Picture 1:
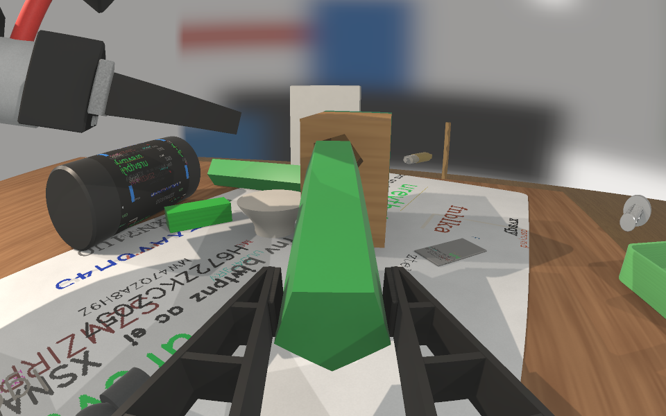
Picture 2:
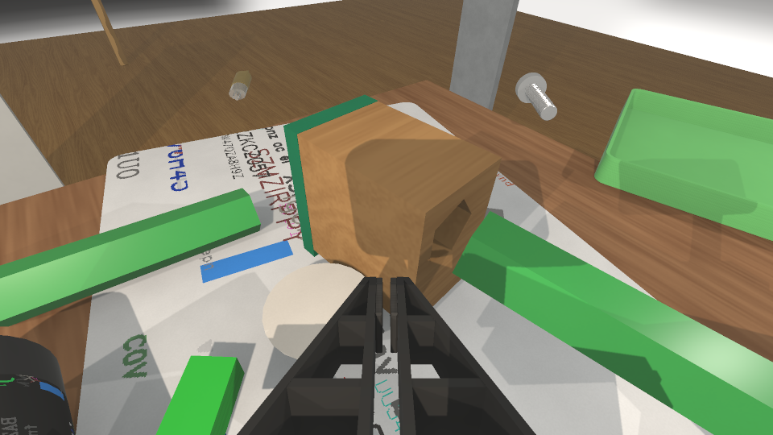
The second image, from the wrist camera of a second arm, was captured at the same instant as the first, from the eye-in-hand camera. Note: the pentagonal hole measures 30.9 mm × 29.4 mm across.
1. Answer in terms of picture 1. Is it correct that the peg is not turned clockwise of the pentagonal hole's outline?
No

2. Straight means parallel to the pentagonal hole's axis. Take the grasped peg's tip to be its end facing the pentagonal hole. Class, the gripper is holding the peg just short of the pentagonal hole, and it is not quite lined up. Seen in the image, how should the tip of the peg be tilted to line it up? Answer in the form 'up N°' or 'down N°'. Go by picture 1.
down 7°

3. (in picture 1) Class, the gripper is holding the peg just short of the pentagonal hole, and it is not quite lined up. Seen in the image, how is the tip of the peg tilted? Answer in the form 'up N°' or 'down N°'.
up 7°

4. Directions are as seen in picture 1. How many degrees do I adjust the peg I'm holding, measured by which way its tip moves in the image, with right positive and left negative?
9°

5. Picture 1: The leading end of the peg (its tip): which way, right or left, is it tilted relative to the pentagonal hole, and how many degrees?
Left, 9°
